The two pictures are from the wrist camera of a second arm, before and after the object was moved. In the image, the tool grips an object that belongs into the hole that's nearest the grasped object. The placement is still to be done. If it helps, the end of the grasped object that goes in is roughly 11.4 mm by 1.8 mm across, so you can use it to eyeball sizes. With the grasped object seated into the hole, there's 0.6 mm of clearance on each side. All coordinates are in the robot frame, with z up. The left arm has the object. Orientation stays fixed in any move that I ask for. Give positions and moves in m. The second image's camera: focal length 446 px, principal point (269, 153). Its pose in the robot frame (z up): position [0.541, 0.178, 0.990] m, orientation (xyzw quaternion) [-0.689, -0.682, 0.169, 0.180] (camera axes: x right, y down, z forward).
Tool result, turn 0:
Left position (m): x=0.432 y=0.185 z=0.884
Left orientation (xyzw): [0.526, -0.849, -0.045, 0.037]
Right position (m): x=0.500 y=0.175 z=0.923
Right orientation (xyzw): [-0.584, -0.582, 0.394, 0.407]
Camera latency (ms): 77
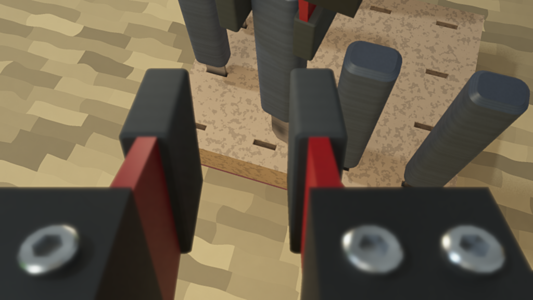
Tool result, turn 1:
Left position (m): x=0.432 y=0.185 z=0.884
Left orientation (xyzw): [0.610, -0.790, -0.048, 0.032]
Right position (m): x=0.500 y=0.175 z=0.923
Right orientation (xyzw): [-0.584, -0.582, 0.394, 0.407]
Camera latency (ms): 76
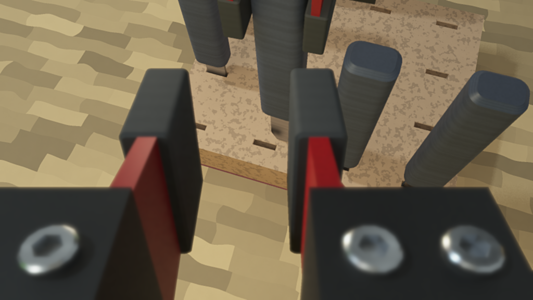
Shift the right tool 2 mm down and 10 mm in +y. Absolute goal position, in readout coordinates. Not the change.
x=0.500 y=0.185 z=0.921
